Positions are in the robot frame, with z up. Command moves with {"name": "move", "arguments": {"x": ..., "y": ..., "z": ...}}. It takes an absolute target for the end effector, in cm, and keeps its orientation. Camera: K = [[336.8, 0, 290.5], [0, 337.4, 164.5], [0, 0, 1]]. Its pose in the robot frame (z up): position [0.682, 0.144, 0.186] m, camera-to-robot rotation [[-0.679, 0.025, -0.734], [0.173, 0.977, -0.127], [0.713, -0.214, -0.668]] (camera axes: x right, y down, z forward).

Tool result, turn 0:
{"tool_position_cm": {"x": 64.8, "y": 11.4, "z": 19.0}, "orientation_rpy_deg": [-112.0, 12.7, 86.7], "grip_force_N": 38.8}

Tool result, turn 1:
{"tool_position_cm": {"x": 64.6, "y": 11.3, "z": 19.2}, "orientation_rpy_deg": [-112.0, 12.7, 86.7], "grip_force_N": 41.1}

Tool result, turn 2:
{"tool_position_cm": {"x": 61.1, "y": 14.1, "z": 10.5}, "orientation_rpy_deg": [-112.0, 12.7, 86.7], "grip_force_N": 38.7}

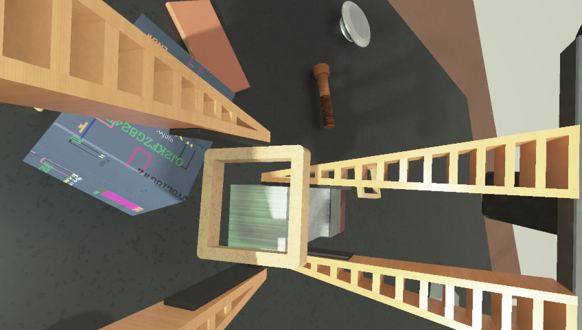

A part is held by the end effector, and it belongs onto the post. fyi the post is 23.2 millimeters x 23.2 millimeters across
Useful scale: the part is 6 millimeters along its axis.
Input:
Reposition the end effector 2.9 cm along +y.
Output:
{"name": "move", "arguments": {"x": 61.1, "y": 17.0, "z": 10.5}}
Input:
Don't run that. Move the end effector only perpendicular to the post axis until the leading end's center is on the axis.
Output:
{"name": "move", "arguments": {"x": 61.4, "y": 14.5, "z": 9.8}}
